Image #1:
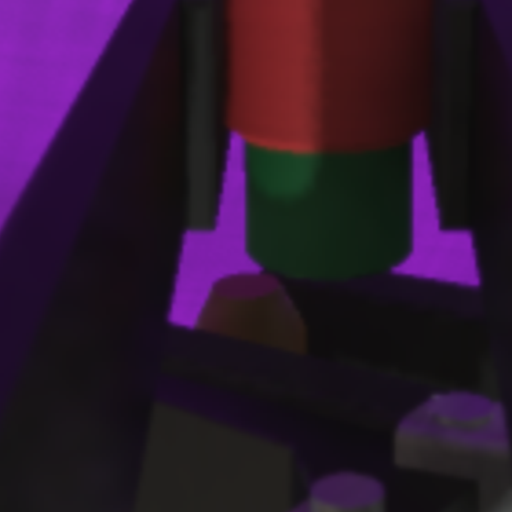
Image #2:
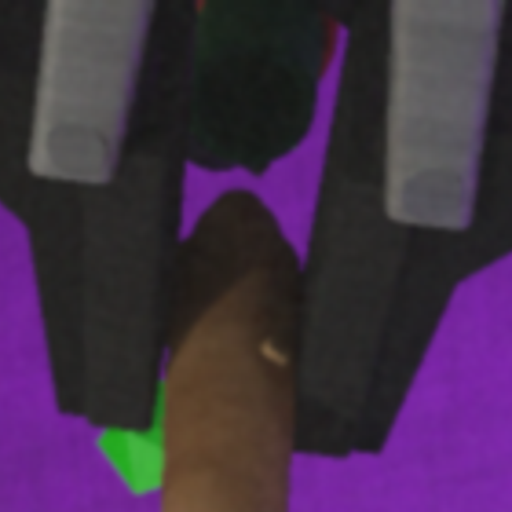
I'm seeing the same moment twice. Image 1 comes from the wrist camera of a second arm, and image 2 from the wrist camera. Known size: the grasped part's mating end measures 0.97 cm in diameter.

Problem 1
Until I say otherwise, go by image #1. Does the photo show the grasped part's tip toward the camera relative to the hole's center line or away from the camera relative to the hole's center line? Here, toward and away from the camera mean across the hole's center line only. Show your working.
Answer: Image #1: tip at (245, 285), hole at (329, 253)
Image #2: tip at (238, 211), hole at (249, 106)
Let g be the gap along the axis, d the offset away from image #1's camera, and s the offset to the right in image #1
s ≈ -7.0 mm
In image #1 it looks 2.7 mm out along the axis: 0.95 g - 0.31 d - 0.01 s = 2.7
In image #2 it looks 0.3 mm across the axis (right is positive): 0.83 d + 0.55 s = 0.3
Solving: g = 4.4 mm, d = 5.0 mm
=> Away

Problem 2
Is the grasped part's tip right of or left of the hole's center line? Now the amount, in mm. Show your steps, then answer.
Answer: Tip at (245, 285), hole at (329, 253)
Gap along the axis ≈ 4.4 mm
Pushed straight in, it lands at (244, 235)
Its miss has a component of 84.2 px left
Scale that way ≈ 12.01 px/mm
Offset = 84.2 / 12.01 = 7.0 mm
=> 7.0 mm left

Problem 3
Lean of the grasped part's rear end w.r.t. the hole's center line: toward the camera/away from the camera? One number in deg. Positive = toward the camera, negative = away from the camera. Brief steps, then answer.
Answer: Tip at (245, 285)
10 mm back along its center line: (251, 392)
If it were straight, that would be at (247, 395)
The difference has a component of 2.3 px away from the camera
At about 4.66 px/mm, that's 2.3 / 4.66 = 0.5 mm
Its rear end leans asin(0.5 / 10) = 3° that way, so its tip points toward the camera
=> -3

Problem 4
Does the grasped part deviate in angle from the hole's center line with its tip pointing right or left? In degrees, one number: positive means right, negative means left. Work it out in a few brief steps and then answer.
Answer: Tip at (245, 285)
10 mm back along its center line: (251, 392)
If it were straight, that would be at (247, 395)
The difference has a component of 4.5 px right
At about 11.55 px/mm, that's 4.5 / 11.55 = 0.4 mm
Its rear end leans asin(0.4 / 10) = 2° that way, so its tip points left
=> -2
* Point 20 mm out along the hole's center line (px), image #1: (330, 480)
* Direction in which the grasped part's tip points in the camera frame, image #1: [-0.04, -0.97, -0.24]
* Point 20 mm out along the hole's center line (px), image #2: (230, 248)
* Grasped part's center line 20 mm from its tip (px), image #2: (231, 353)
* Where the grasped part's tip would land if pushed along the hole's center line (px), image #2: (241, 183)
